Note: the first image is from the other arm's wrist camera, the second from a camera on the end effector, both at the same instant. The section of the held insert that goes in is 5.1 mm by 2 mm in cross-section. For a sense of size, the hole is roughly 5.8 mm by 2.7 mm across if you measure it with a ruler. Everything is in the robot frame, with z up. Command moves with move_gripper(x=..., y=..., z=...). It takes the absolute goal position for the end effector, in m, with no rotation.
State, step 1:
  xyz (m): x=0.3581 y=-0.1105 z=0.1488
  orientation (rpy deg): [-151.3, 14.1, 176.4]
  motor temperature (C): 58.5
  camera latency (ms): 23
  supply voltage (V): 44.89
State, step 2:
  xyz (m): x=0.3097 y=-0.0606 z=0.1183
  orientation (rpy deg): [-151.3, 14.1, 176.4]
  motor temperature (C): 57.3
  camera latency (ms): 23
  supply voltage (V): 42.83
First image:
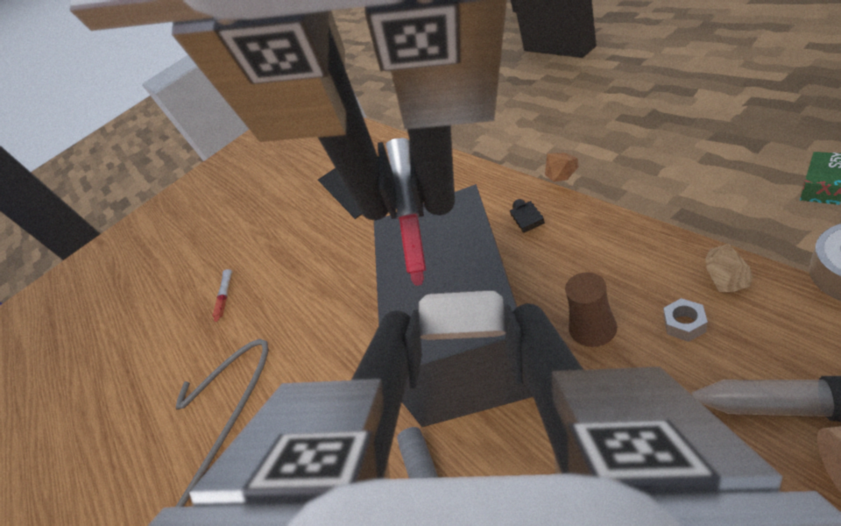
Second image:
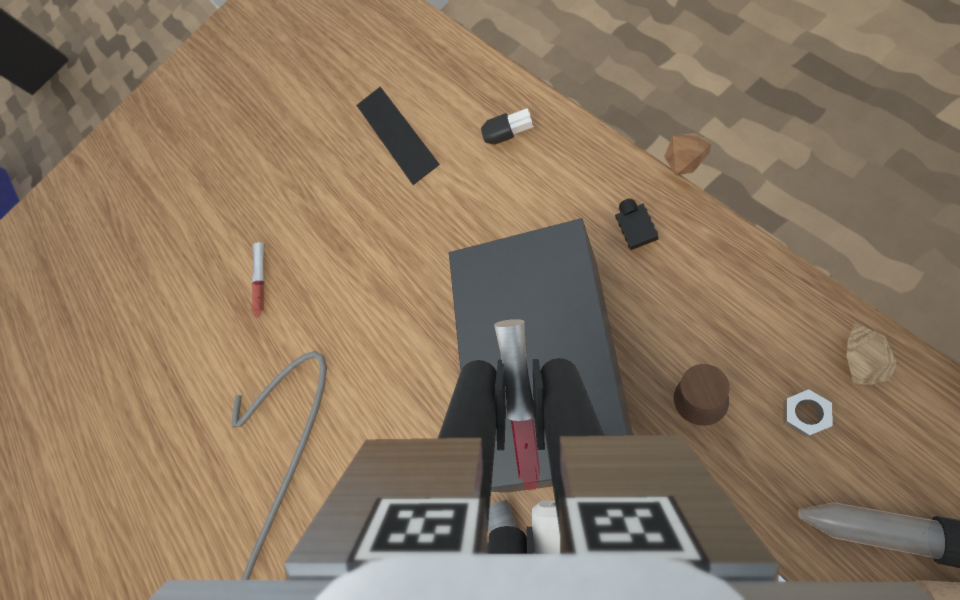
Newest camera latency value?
23 ms
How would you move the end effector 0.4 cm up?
move_gripper(x=0.3097, y=-0.0606, z=0.1223)
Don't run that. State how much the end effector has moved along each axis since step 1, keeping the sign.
x=-0.0484 y=0.0499 z=-0.0305
